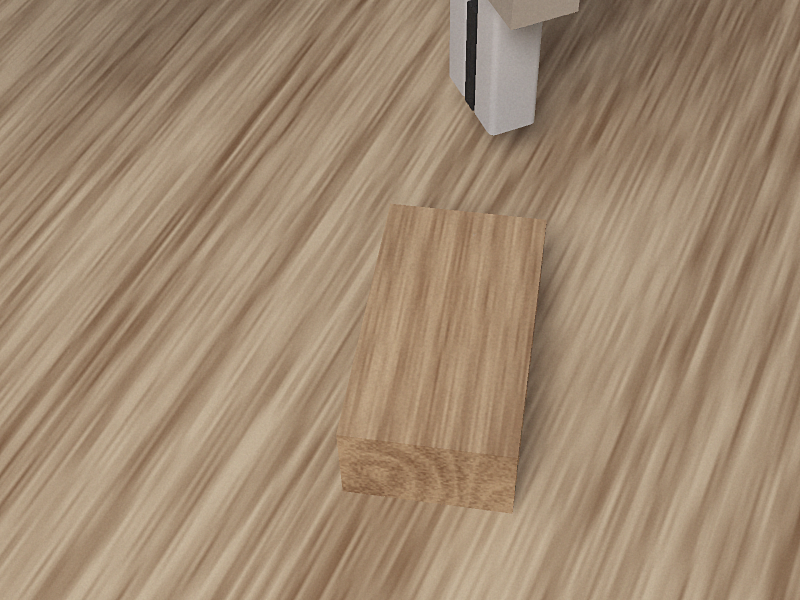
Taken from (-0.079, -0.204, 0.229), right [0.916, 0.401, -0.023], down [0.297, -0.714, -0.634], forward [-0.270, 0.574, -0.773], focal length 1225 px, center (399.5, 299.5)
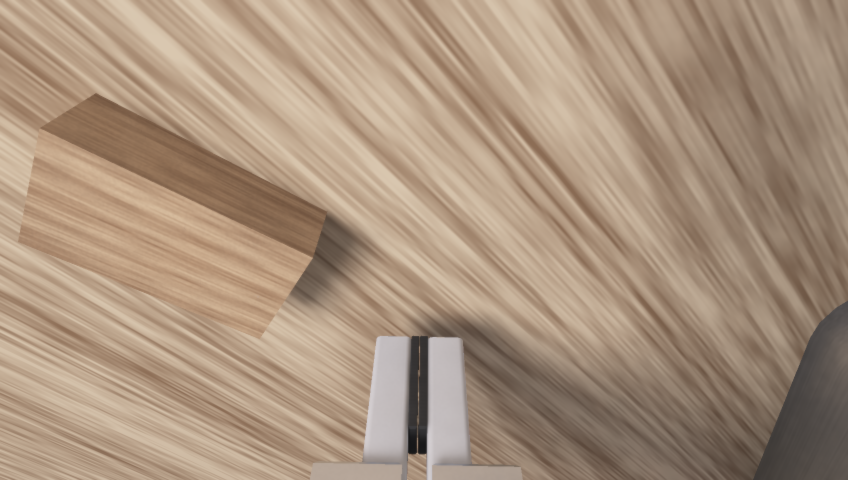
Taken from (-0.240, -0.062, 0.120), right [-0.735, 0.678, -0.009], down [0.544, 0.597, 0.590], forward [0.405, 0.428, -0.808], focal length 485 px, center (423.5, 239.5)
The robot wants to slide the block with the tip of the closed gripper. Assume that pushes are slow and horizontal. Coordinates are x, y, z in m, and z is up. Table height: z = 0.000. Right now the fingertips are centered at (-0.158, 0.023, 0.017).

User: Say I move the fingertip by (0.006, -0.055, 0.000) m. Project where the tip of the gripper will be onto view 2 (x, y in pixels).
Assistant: (265, 257)

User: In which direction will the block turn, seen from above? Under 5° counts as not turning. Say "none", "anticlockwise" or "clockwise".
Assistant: anticlockwise

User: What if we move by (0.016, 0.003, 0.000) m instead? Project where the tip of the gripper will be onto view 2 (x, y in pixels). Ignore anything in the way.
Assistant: (390, 374)

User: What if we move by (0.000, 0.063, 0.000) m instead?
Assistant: (535, 434)

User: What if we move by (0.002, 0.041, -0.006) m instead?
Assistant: (491, 396)
